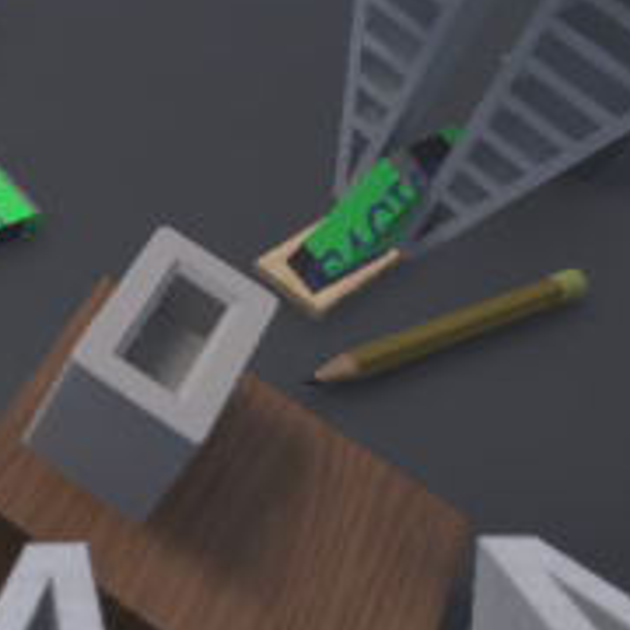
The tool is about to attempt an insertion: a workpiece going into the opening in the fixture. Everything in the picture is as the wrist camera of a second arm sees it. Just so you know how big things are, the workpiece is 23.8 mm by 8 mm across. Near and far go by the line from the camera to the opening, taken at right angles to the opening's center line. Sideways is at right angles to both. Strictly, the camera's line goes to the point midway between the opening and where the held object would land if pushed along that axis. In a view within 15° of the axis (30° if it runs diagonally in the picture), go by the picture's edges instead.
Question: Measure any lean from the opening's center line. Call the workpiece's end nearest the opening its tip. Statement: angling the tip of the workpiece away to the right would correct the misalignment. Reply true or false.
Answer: true
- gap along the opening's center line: 26.7 mm

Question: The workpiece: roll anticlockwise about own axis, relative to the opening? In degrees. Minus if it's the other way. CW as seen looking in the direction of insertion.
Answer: -21

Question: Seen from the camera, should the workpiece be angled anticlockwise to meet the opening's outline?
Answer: Yes

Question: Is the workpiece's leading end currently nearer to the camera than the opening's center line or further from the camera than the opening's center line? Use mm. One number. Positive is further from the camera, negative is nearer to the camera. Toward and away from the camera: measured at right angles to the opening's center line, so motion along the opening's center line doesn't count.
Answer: 12.4

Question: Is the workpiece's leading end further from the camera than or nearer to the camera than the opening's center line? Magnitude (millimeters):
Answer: 12.4 mm further

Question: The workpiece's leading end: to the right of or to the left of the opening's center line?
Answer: right
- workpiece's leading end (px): [335, 258]
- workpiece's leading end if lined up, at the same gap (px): [235, 243]

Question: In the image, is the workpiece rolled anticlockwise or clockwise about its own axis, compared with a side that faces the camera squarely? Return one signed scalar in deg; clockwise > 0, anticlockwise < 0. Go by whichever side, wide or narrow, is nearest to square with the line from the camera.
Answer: 11
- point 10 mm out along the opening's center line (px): [200, 296]
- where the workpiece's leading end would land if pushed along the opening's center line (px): [275, 339]
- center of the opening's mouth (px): [181, 325]
